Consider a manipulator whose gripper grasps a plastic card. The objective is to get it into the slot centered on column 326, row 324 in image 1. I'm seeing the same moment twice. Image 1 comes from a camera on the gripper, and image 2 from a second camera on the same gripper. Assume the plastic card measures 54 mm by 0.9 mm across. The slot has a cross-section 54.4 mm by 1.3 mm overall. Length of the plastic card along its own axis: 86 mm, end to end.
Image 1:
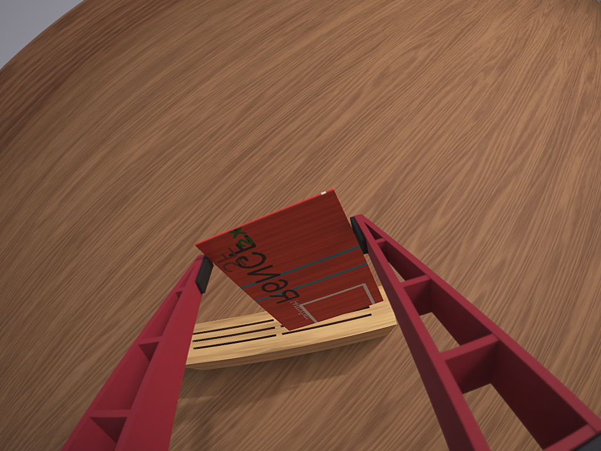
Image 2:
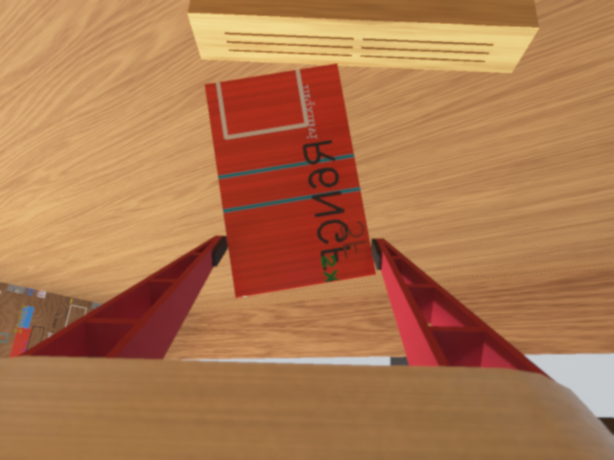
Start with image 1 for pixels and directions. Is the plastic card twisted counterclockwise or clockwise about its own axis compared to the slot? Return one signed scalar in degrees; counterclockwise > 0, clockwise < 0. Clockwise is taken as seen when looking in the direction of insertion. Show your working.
Across its tip, its midline runs from (291, 329) to (381, 301)
Matched to the slot, that would run from (291, 328) to (381, 301)
So it's rolled about 1° counterclockwise
Answer: 1

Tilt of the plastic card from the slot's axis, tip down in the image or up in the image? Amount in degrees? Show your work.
Tip at (335, 316)
50 mm back along its center line: (299, 270)
If it were straight, that would be at (331, 291)
The difference has a component of 24.6 px up in the image
At about 2.35 px/mm, that's 24.6 / 2.35 = 10.5 mm
Its rear end leans asin(10.5 / 50) = 12° that way, so its tip points down in the image
Answer: down, 12°

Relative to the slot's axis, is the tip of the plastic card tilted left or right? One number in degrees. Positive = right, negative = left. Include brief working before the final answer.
Tip at (335, 316)
50 mm back along its center line: (299, 270)
If it were straight, that would be at (331, 291)
The difference has a component of 32.0 px left
At about 2.46 px/mm, that's 32.0 / 2.46 = 13.0 mm
Its rear end leans asin(13.0 / 50) = 15° that way, so its tip points right
Answer: 15
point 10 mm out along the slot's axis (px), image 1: (325, 321)
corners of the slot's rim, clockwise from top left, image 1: (283, 332), (369, 313), (370, 315), (283, 334)
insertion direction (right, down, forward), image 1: [0.13, 0.44, 0.89]
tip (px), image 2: (271, 73)
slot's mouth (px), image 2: (289, 36)
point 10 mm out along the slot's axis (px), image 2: (287, 54)
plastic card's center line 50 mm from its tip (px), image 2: (290, 194)
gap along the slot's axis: 20.2 mm
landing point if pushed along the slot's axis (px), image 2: (275, 35)
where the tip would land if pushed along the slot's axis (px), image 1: (336, 322)

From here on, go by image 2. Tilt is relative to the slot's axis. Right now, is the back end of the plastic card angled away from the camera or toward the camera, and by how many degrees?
Away from the camera, 13 degrees

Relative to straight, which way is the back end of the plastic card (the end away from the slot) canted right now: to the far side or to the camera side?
Far side

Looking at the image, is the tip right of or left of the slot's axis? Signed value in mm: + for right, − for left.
-5.8

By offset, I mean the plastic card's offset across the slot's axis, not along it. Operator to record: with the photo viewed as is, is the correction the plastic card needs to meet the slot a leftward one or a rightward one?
Rightward
